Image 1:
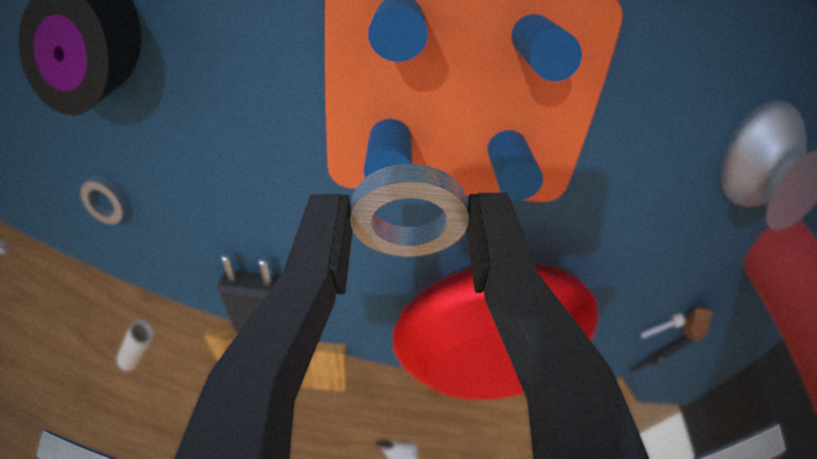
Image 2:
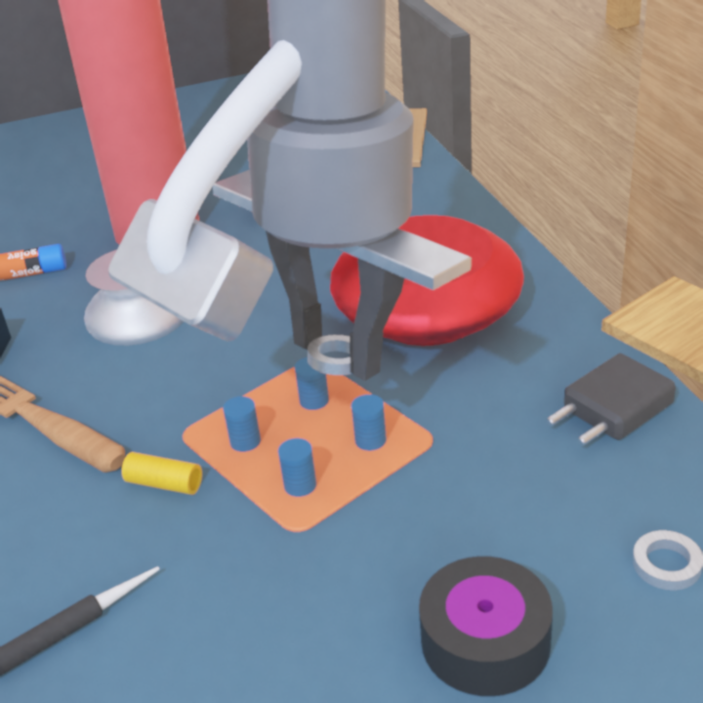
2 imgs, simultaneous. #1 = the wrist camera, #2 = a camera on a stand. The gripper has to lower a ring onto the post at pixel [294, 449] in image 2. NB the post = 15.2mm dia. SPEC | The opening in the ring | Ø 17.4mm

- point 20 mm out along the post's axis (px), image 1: (395, 56)
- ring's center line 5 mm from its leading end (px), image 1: (409, 221)
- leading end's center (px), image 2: (337, 360)
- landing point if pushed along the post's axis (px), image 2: (342, 409)
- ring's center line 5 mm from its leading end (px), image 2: (337, 350)
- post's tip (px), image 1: (397, 34)
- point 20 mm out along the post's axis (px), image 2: (289, 414)
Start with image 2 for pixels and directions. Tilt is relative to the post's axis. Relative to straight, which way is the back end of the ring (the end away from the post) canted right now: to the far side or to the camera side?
Far side
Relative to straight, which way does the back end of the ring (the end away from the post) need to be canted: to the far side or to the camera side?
Camera side
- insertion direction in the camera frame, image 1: [0.00, -0.67, 0.74]
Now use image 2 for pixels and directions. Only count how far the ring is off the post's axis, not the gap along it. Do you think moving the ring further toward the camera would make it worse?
No
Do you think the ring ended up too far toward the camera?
No
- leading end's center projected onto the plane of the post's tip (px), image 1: (408, 144)
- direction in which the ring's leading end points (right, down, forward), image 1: [-0.01, -0.80, 0.61]
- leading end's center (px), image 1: (409, 204)
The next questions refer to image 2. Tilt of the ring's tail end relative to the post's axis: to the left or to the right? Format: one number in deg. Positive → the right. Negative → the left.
8
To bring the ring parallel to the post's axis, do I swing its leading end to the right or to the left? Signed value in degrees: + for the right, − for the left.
8
